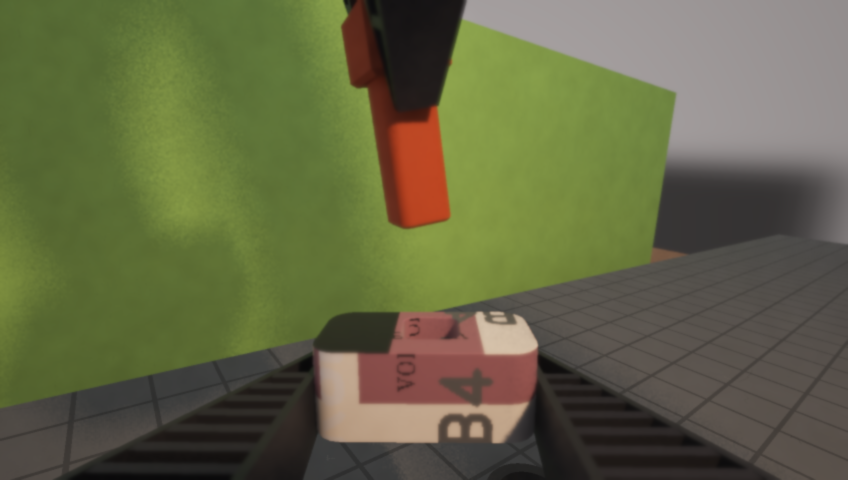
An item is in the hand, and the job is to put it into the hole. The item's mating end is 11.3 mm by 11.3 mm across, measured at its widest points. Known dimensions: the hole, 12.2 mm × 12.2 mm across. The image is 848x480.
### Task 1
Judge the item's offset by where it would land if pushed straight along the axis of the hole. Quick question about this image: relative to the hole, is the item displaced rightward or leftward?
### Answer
It's displaced leftward.

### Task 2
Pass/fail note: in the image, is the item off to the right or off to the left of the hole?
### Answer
Off to the left

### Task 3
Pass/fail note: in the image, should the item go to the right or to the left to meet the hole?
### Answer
To the right

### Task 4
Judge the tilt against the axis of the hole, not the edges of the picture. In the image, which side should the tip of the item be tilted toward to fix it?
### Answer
Left

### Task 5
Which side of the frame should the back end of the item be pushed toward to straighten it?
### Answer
Right

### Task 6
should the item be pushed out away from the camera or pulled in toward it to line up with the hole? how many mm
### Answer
pulled in toward the camera, 2 mm

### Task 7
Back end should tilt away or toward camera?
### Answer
away

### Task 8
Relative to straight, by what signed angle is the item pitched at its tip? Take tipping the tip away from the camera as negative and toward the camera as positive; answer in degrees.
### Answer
-4°
